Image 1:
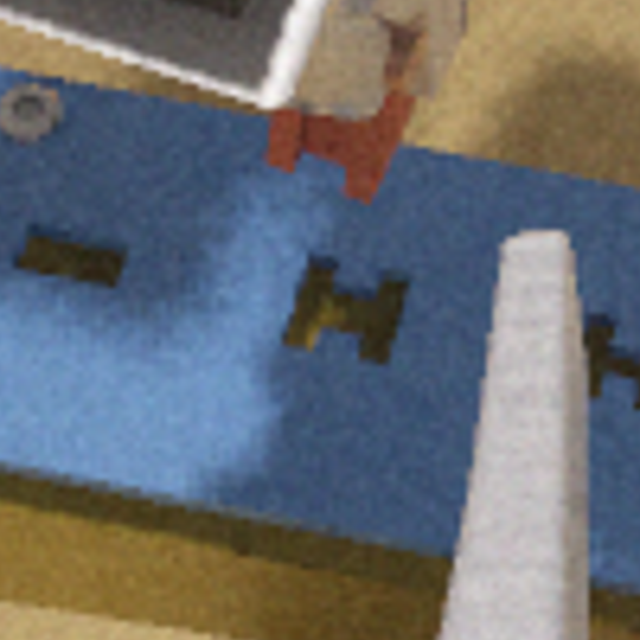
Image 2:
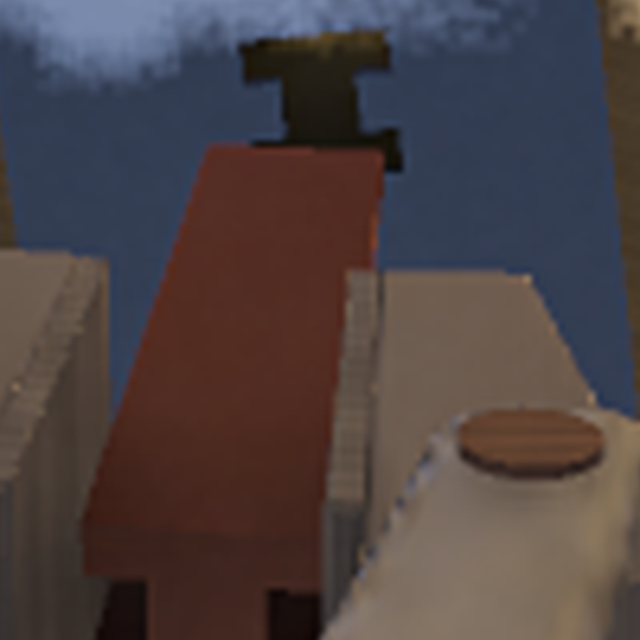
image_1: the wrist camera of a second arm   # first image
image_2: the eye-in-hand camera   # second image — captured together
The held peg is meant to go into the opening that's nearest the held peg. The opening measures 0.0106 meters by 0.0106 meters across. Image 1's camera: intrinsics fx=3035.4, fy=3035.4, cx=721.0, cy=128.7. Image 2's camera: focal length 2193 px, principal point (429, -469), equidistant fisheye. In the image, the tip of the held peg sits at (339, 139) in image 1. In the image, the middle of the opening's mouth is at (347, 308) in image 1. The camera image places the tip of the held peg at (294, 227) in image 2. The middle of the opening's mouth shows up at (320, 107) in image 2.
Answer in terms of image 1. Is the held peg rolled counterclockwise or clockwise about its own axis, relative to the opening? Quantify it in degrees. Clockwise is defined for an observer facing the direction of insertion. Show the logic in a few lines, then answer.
Across its tip, its midline runs from (287, 119) to (390, 160)
Matched to the opening, that would run from (284, 125) to (393, 153)
So it's rolled about 8° clockwise
Answer: 8° clockwise
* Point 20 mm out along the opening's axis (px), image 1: (341, 197)
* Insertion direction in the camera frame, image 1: [-0.08, 0.56, 0.83]
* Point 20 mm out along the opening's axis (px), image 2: (303, 183)
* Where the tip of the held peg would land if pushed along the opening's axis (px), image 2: (321, 107)
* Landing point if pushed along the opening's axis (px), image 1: (347, 307)
